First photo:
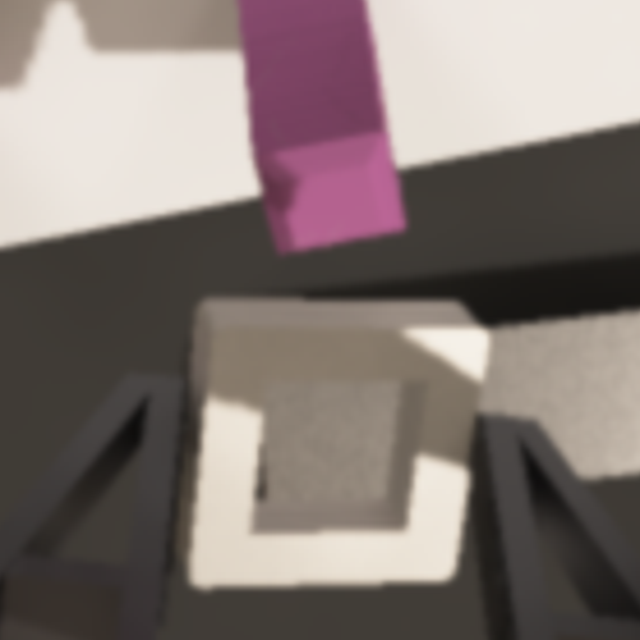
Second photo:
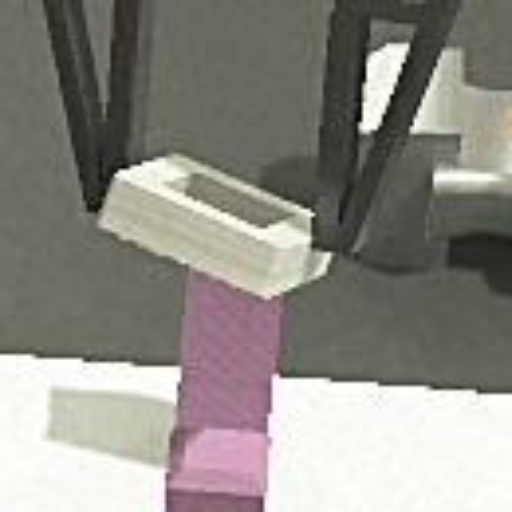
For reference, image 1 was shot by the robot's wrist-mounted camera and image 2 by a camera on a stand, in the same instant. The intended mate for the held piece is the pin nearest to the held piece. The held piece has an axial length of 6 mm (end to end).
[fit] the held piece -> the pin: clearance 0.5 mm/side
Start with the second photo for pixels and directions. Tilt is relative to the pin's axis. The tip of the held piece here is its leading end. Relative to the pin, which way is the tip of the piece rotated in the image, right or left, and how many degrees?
Left, 15.0 degrees
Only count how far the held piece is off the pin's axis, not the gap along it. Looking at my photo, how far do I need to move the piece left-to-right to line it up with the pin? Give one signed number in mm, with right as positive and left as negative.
+3.0 mm
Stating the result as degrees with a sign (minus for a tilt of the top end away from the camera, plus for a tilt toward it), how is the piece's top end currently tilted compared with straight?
-19.6°
